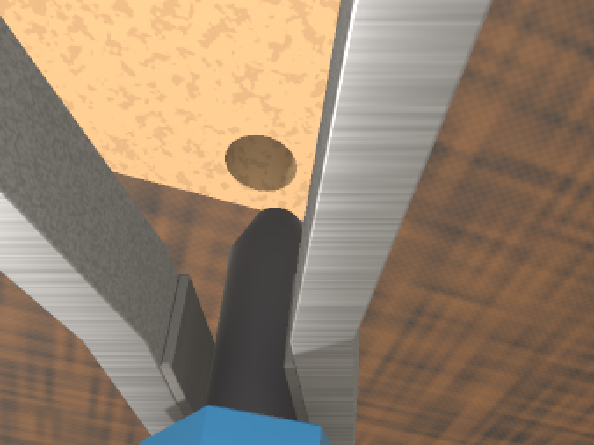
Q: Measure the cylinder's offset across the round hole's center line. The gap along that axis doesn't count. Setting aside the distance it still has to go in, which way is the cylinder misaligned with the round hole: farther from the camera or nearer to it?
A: Nearer
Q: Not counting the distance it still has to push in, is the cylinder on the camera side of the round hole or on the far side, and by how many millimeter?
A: On the camera side, 13.1 mm.
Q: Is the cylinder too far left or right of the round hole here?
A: right
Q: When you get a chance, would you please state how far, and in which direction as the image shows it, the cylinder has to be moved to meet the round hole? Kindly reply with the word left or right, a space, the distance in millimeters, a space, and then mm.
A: left 4.3 mm
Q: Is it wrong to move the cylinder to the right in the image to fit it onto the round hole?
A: Yes
